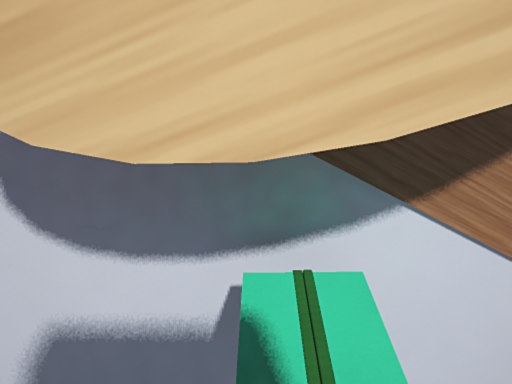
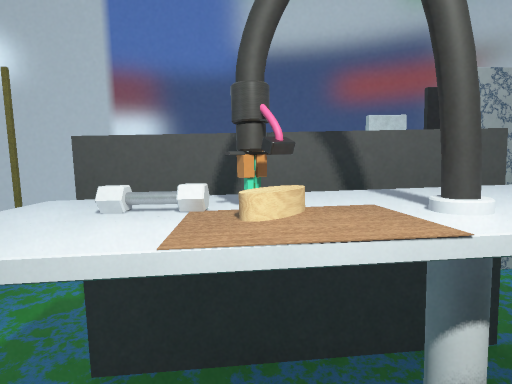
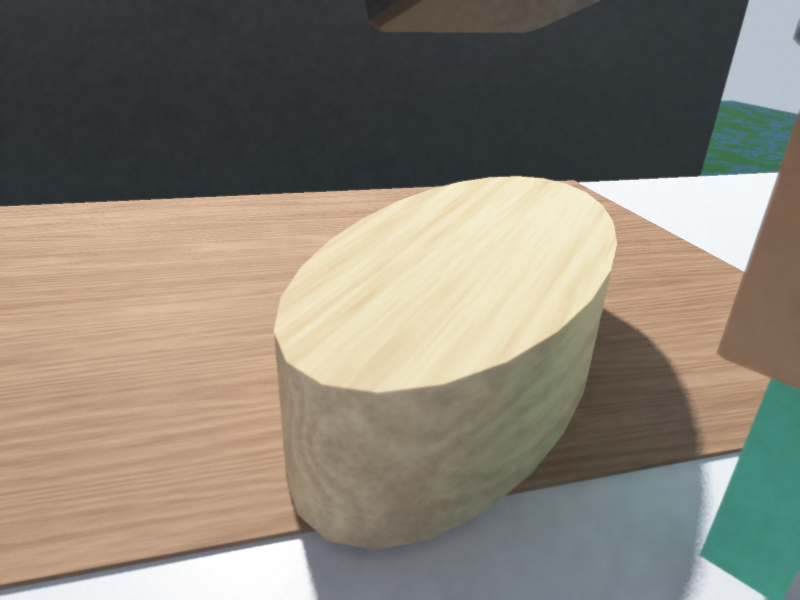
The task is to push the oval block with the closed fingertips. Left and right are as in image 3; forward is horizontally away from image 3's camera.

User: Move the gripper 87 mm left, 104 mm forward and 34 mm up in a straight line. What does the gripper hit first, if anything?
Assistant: The oval block
